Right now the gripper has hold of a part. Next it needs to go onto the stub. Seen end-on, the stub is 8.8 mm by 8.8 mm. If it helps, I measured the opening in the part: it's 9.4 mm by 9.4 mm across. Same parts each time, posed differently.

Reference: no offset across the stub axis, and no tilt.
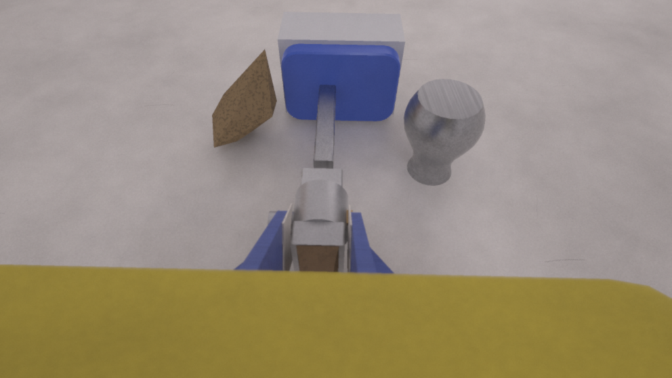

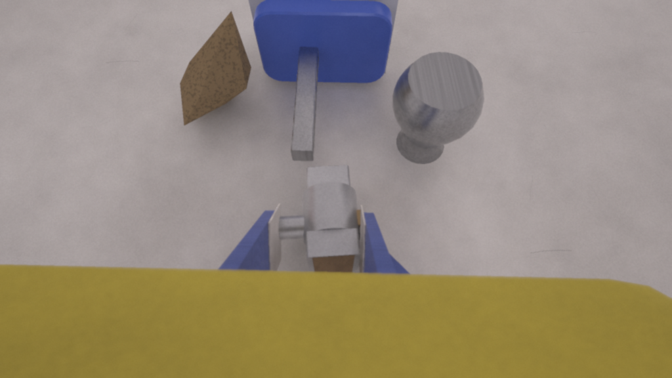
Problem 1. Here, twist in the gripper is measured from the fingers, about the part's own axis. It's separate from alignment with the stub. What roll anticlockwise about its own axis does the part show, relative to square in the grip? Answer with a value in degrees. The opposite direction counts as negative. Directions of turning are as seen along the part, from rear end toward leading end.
0
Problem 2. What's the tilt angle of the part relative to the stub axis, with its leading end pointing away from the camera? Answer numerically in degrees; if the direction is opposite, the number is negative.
+3
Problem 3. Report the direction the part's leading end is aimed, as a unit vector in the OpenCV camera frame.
[-0.06, -0.88, 0.47]
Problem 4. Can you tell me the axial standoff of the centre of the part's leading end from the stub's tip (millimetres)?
5

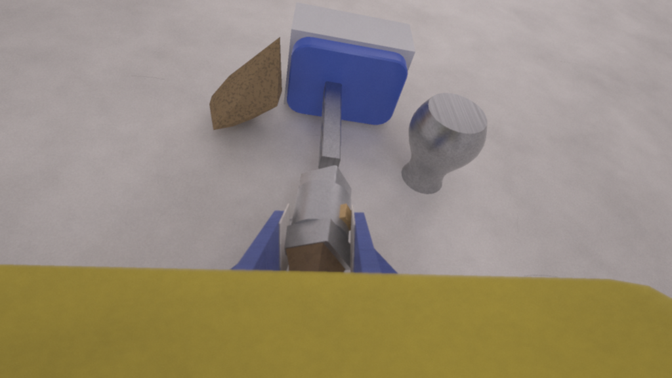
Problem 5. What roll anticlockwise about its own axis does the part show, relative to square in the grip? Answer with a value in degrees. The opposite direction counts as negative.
+25
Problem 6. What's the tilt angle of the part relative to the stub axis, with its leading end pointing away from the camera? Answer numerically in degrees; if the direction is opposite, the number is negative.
0
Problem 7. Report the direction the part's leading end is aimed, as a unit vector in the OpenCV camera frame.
[0.09, -0.76, 0.64]
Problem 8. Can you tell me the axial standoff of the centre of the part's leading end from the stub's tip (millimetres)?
9

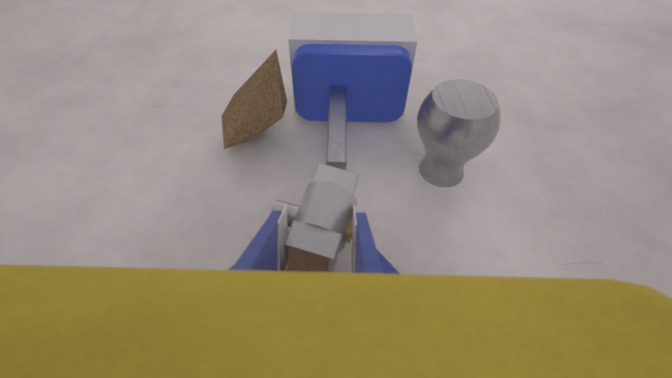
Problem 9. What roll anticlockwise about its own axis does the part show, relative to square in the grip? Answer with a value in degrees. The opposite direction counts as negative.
-3
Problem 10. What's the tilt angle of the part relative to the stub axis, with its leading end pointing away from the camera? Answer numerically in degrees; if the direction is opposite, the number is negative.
-9
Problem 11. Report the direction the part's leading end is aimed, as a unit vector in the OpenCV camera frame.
[0.28, -0.82, 0.50]
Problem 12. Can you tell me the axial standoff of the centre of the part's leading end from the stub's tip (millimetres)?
8

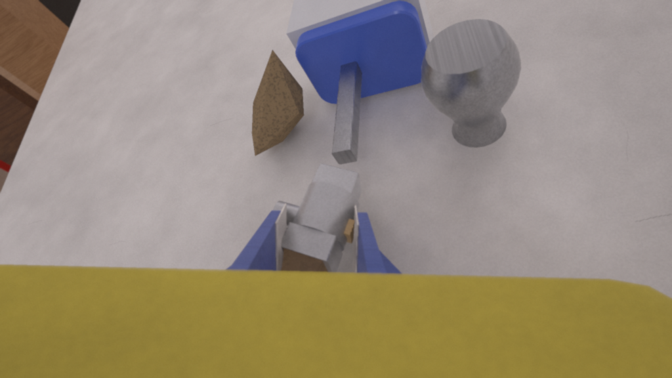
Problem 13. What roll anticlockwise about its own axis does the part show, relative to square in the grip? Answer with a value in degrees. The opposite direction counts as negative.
+7
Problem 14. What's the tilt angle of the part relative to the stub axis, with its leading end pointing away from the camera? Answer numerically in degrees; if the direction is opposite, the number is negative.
-7
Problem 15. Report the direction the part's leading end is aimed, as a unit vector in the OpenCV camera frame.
[0.34, -0.84, 0.42]
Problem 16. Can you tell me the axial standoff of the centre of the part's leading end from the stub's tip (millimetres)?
10

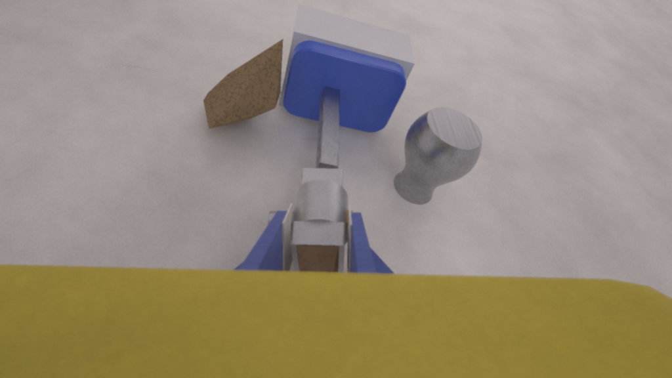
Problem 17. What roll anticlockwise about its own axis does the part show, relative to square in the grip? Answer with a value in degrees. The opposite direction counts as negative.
0
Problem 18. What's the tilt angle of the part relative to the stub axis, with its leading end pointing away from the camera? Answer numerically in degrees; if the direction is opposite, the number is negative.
0
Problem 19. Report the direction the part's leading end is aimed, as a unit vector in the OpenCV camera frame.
[0.02, -0.77, 0.64]
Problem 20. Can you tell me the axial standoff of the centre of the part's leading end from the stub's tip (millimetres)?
7

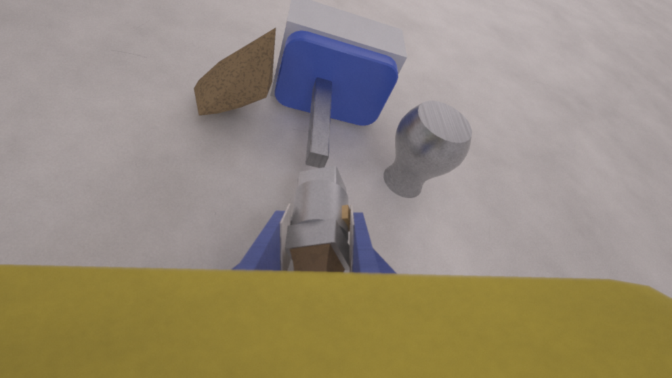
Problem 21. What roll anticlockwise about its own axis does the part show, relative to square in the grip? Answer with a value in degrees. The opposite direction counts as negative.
+17
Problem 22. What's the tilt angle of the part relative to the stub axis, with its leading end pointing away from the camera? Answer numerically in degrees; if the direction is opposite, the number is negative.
0
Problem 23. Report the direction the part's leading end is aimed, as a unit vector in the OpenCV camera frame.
[0.02, -0.77, 0.64]
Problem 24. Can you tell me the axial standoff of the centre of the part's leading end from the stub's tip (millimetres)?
10
